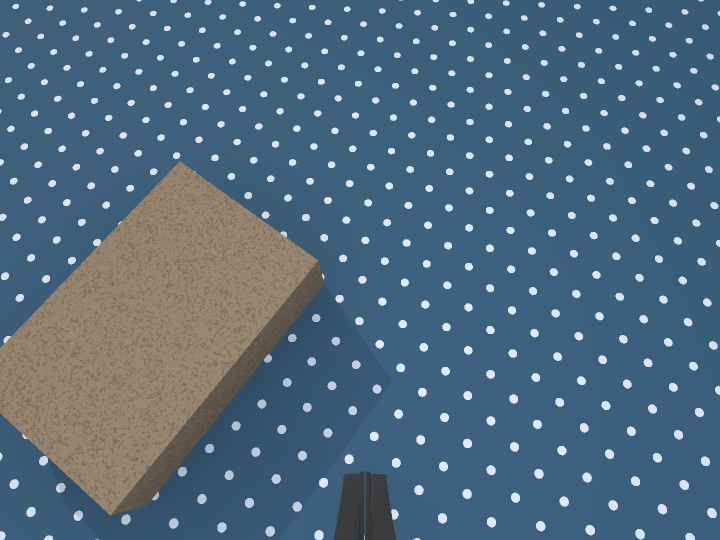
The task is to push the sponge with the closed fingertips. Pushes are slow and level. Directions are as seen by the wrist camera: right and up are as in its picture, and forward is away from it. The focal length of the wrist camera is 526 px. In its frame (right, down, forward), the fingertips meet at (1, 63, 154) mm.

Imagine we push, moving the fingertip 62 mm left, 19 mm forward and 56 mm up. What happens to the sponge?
It slides, and turns counterclockwise by about 25° (seen from above).
